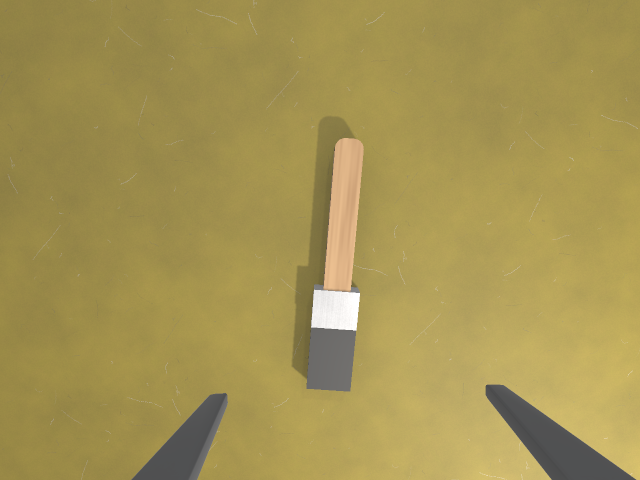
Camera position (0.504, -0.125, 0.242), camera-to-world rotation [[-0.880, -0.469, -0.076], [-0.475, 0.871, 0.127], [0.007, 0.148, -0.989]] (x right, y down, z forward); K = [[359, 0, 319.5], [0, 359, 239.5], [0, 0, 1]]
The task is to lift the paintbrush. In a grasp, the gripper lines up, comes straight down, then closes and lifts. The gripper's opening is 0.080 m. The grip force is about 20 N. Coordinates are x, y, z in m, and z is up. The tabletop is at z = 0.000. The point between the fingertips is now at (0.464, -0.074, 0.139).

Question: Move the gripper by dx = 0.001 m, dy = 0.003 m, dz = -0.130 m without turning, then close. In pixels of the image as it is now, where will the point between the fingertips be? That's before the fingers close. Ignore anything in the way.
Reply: (332, 285)

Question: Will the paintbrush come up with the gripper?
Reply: Yes.
